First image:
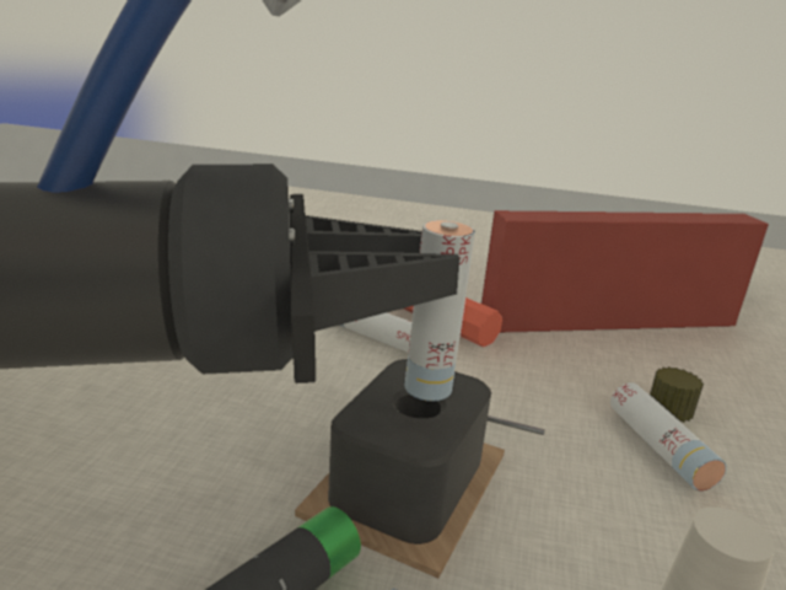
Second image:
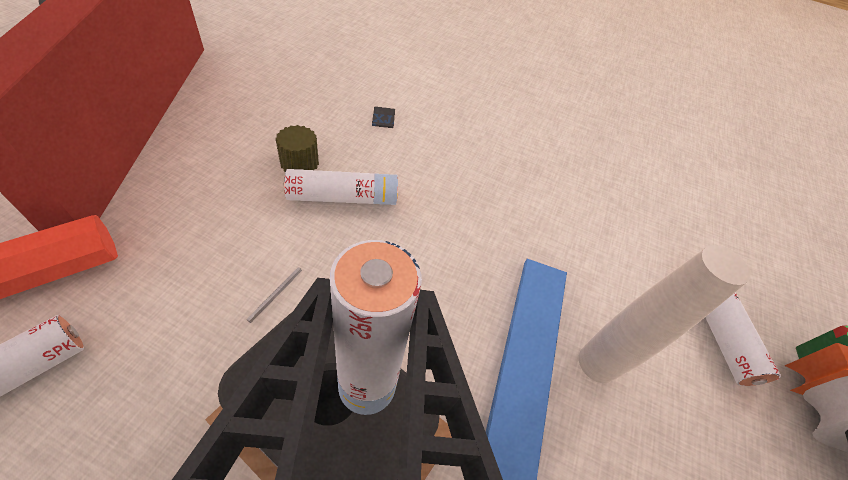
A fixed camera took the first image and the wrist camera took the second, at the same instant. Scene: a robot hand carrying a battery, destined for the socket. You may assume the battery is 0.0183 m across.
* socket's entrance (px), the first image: (418, 402)
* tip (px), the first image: (428, 388)
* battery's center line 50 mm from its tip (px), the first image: (443, 268)
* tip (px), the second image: (367, 385)
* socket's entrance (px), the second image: (330, 395)
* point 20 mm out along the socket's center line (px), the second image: (327, 375)
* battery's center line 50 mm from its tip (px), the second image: (373, 310)
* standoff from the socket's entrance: 15.0 mm
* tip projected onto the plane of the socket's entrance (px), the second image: (366, 399)
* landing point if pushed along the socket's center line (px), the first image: (424, 420)
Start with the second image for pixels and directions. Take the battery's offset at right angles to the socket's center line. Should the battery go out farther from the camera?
Yes
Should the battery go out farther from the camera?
Yes
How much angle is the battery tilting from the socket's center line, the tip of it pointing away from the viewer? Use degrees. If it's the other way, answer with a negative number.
-1.1
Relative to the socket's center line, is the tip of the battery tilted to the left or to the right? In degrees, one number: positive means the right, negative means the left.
-0.2
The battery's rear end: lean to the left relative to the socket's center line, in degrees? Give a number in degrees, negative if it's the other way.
-0.2
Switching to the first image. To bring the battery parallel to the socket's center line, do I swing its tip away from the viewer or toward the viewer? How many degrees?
away, 0.3 degrees
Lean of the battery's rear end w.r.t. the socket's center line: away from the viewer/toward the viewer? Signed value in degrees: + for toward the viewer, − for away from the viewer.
-0.3
